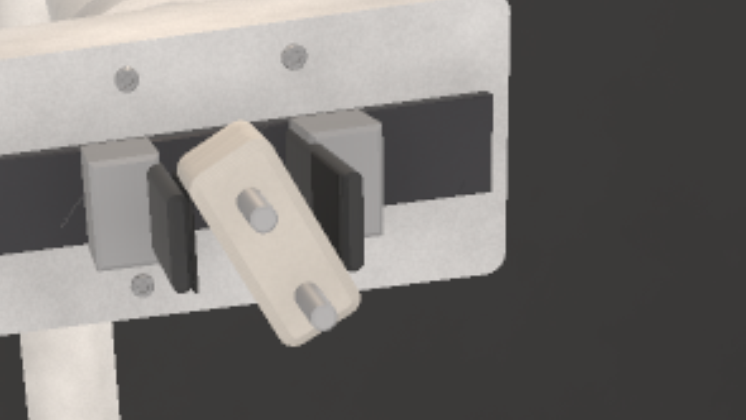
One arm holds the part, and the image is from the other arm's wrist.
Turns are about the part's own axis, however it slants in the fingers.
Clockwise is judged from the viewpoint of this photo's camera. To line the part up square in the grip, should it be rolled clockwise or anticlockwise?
clockwise
